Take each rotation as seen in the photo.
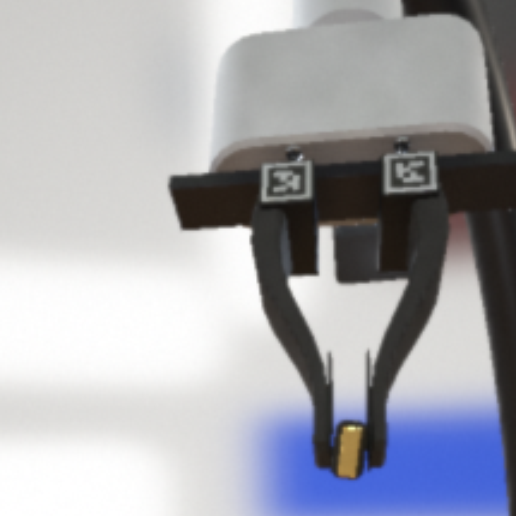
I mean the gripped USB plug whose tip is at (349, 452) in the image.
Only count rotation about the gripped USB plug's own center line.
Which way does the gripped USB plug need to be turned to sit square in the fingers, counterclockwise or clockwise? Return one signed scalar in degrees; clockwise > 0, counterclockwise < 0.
-8
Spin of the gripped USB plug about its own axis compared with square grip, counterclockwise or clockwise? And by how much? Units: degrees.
clockwise, 8 degrees
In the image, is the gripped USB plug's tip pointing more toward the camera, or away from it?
toward
